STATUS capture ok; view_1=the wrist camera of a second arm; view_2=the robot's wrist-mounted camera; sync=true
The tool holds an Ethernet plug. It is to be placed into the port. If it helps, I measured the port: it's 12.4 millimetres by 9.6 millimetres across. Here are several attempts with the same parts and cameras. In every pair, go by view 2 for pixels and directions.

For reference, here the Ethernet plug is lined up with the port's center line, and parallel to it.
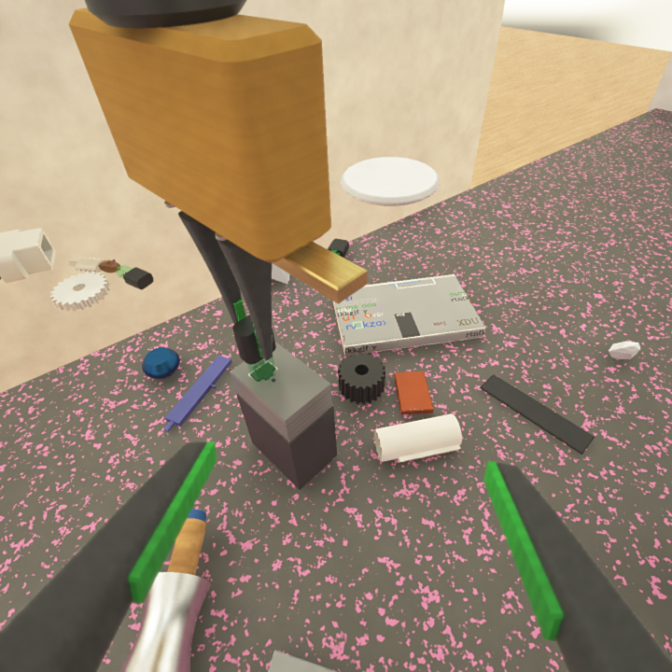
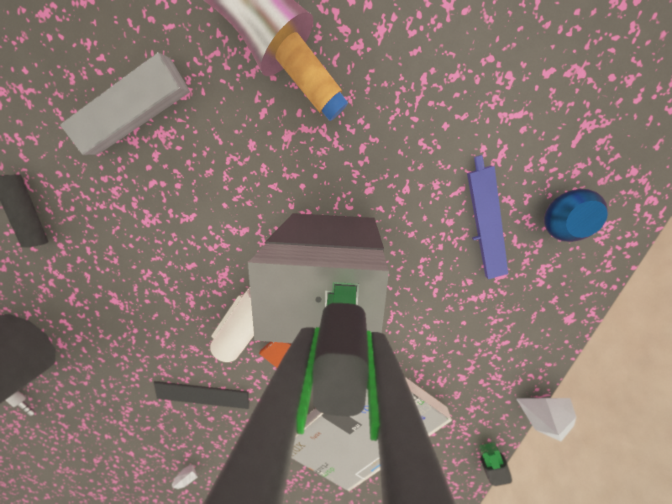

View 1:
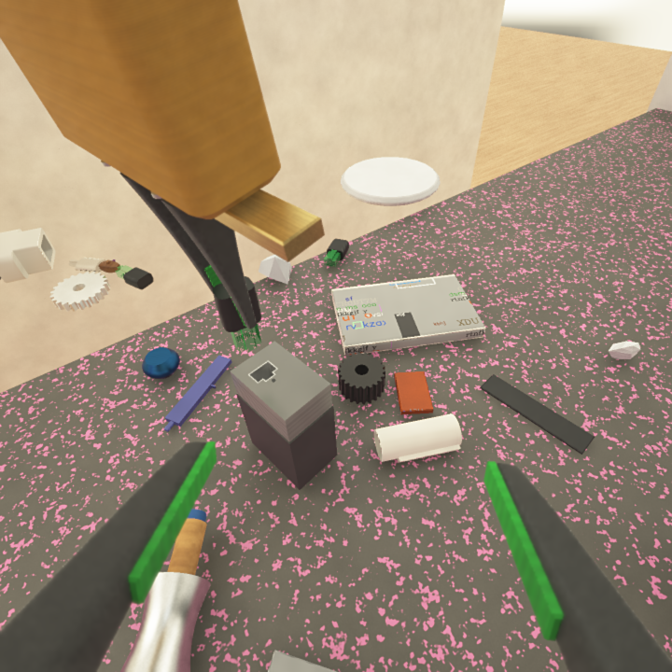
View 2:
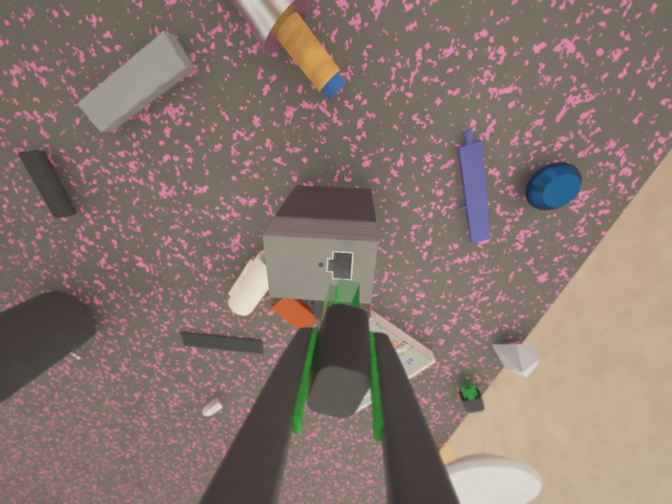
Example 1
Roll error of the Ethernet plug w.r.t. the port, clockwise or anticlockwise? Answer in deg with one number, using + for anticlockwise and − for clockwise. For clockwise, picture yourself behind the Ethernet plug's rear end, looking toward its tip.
-14
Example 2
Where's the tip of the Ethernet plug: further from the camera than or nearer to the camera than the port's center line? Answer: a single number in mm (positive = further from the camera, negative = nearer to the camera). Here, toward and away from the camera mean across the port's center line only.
-3.6
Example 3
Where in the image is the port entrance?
[342, 265]

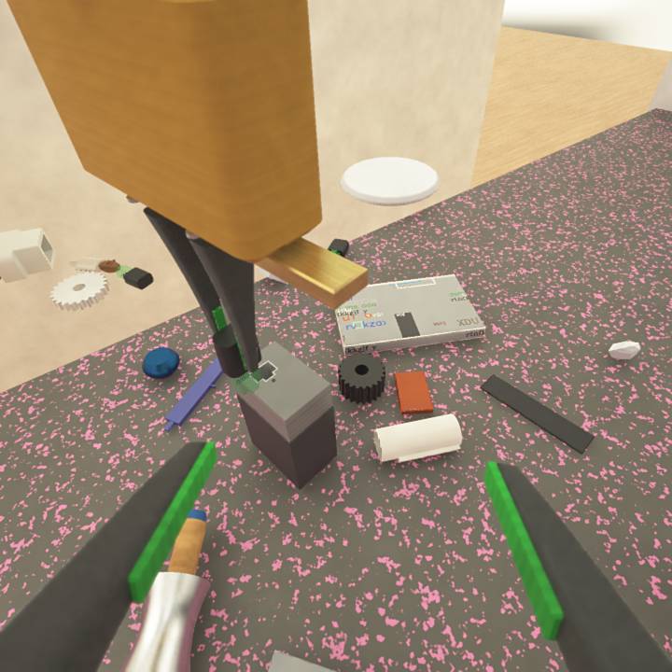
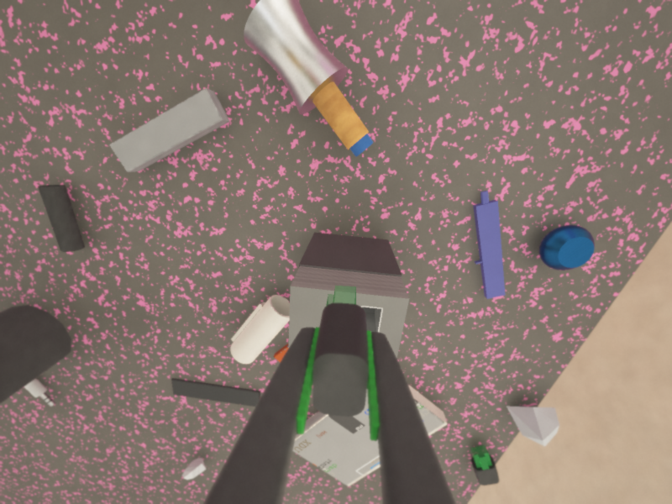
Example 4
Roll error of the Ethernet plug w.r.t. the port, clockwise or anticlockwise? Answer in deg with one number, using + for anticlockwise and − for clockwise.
3
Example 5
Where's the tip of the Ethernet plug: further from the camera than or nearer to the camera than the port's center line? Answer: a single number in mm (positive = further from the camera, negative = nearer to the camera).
-16.3
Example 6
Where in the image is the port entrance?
[369, 321]

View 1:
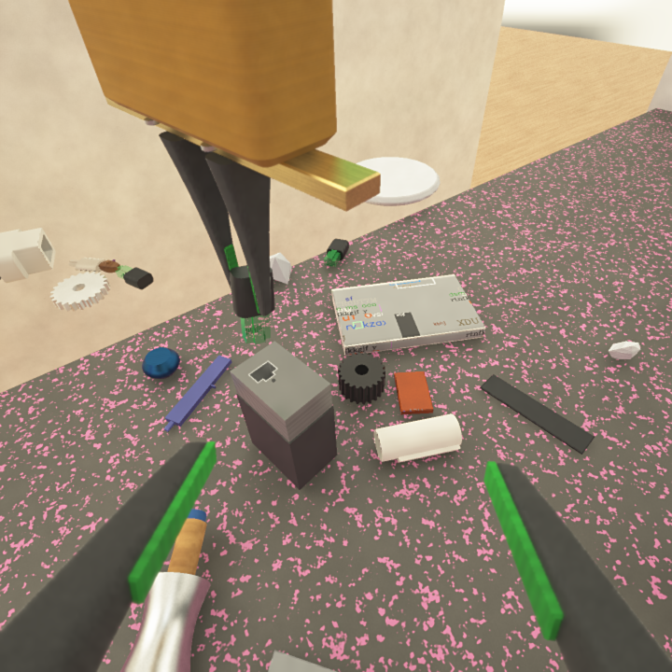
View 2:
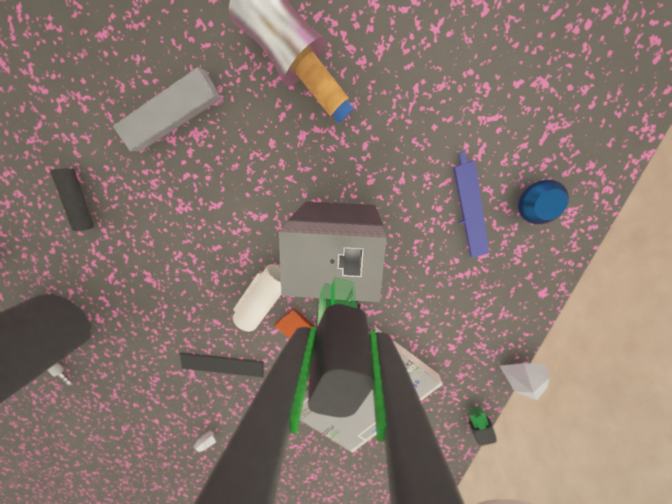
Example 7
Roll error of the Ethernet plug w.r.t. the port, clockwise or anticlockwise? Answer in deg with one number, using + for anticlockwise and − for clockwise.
-18
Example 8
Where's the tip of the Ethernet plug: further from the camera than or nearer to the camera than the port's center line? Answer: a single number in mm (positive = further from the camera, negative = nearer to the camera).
-1.5
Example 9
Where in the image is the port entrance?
[352, 262]
